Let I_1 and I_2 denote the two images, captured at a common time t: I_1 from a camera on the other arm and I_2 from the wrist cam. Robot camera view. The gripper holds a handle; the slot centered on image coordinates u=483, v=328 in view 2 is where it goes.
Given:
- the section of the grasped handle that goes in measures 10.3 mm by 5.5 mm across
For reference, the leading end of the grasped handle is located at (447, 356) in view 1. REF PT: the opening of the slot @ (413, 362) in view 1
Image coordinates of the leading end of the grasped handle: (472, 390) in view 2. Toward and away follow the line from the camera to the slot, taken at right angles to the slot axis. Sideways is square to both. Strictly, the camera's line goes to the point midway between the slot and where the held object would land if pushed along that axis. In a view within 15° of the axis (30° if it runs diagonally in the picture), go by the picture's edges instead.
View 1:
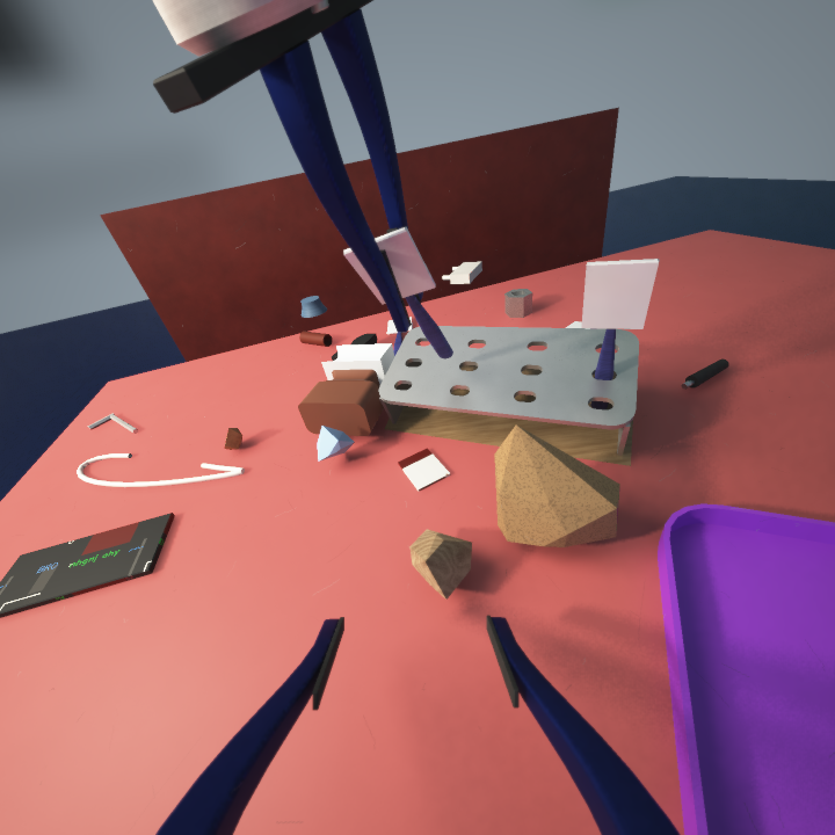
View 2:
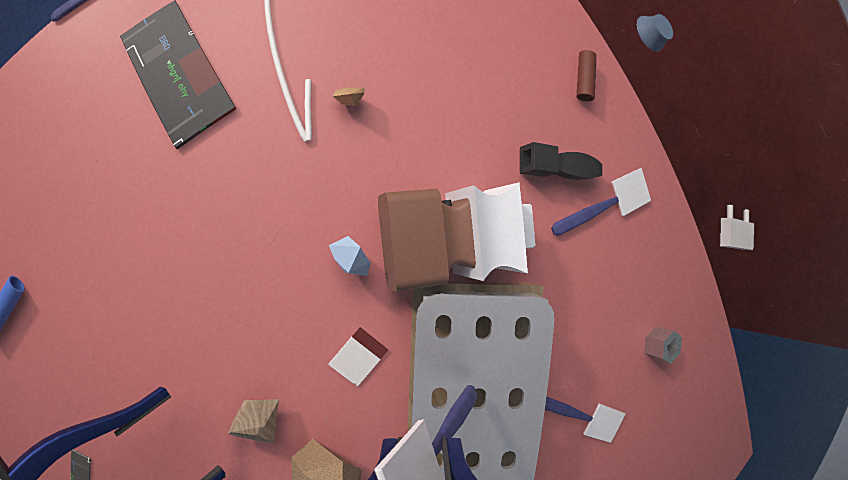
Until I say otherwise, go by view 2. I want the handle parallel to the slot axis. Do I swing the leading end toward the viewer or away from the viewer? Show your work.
Leading end at (472, 390)
50 mm back along its center line: (448, 429)
If it were straight, that would be at (486, 431)
The difference has a component of 14.7 px toward the viewer
At about 1.98 px/mm, that's 14.7 / 1.98 = 7.4 mm
Its back end leans asin(7.4 / 50) = 9° that way, so its leading end points away from the viewer
So: Toward
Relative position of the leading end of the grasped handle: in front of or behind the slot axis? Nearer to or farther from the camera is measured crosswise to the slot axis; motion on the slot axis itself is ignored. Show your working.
View 2: leading end at (472, 390), slot at (483, 328)
View 1: leading end at (447, 356), slot at (413, 362)
Let g be the gap along the axis, d the offset away from view 2's camera, and s the offset to the right in view 2
s ≈ -20.8 mm
In view 2 it looks 25.3 mm out along the axis: 0.26 g + 0.95 d + 0.16 s = 25.3
In view 1 it looks -4.4 mm out along the axis: 0.75 g - 0.08 d + 0.65 s = -4.4
Solving: g = 14.9 mm, d = 26.0 mm
So: Behind
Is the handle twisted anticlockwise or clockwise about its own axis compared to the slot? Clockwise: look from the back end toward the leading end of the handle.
Anticlockwise
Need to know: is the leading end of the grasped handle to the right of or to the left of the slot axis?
Left
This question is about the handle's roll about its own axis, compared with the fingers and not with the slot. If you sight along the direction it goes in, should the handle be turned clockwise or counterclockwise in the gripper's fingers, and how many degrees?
Clockwise, 16 degrees
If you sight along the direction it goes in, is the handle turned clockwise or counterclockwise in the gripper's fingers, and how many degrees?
Counterclockwise, 16 degrees
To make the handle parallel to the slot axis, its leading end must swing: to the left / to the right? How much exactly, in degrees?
Left, 17 degrees
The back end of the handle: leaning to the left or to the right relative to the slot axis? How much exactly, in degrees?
Left, 17 degrees
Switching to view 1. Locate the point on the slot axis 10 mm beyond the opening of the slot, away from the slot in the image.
(410, 353)
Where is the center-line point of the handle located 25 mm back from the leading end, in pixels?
(436, 338)
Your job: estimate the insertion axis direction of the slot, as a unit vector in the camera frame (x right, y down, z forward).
[0.27, 0.60, 0.76]
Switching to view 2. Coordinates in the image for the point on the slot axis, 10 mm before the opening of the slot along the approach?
(486, 331)
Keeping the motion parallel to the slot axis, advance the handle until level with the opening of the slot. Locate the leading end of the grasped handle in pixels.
(469, 381)
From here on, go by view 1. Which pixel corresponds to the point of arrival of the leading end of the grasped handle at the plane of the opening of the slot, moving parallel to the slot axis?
(451, 371)
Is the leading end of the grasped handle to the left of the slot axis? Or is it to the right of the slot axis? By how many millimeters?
Right, 24.7 mm
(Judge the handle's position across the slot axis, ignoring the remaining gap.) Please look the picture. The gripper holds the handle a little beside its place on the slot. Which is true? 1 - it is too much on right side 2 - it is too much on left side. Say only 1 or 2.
1
